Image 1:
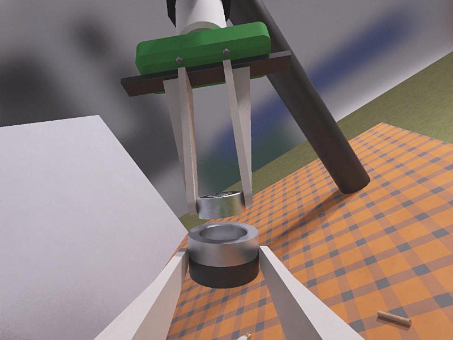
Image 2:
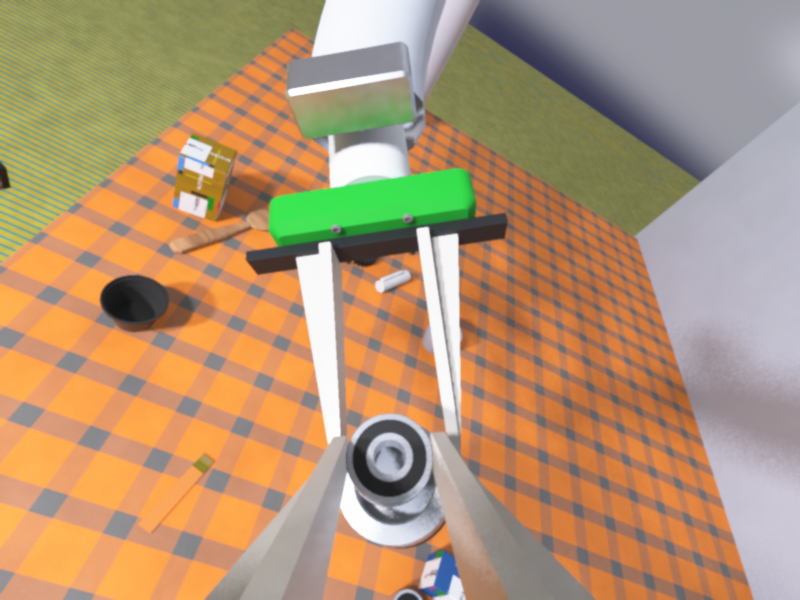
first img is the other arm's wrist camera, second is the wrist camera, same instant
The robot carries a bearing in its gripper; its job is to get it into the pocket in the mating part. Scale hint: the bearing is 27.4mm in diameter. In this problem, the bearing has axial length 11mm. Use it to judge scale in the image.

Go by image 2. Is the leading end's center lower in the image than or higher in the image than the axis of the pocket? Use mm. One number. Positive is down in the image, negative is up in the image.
-3.1

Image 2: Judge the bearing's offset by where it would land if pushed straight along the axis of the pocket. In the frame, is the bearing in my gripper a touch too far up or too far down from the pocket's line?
up

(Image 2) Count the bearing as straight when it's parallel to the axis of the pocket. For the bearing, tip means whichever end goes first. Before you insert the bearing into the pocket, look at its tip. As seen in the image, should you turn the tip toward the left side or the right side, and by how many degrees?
The right side, 8 degrees

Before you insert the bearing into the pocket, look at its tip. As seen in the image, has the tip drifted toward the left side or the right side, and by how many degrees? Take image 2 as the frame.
The left side, 8 degrees

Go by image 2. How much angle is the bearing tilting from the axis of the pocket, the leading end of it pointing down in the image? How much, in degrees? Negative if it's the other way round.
-3
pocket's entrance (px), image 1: x=223, y=231
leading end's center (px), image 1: x=222, y=213
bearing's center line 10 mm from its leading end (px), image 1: x=220, y=196
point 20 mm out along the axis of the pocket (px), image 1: x=222, y=198
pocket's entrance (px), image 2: x=394, y=478
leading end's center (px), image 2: x=389, y=462
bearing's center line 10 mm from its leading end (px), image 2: x=389, y=457
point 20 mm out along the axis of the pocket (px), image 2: x=386, y=466
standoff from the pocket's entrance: 11.5 mm
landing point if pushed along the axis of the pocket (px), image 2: x=394, y=469
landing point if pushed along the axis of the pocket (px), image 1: x=223, y=232

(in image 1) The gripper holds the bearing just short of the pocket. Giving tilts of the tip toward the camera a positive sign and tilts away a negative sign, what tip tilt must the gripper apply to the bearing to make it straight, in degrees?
-4°

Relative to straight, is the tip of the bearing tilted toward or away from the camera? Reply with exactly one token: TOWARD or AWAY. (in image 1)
TOWARD

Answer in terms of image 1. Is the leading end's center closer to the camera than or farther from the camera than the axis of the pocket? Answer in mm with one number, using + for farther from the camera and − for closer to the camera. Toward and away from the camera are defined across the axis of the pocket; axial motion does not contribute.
-3.1

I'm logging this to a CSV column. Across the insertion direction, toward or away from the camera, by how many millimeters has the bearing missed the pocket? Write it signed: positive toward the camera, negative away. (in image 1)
3.1
